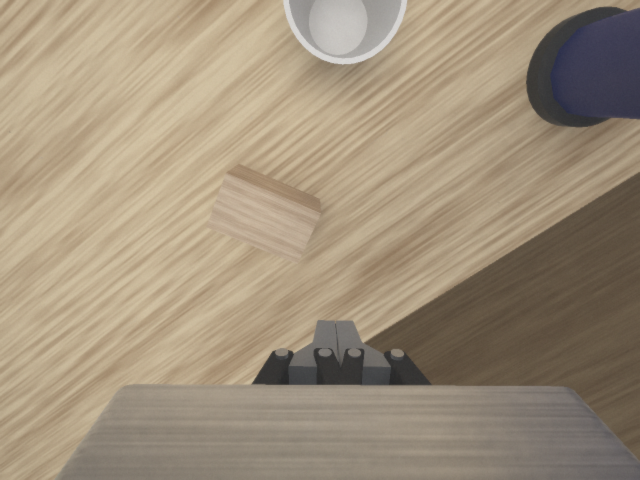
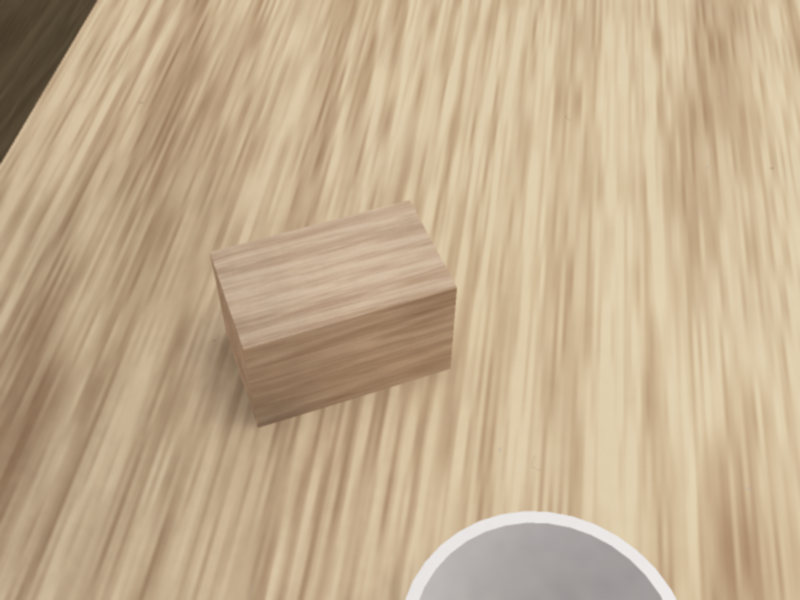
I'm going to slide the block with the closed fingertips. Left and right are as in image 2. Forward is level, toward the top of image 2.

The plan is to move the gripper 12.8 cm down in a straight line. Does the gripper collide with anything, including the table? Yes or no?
No
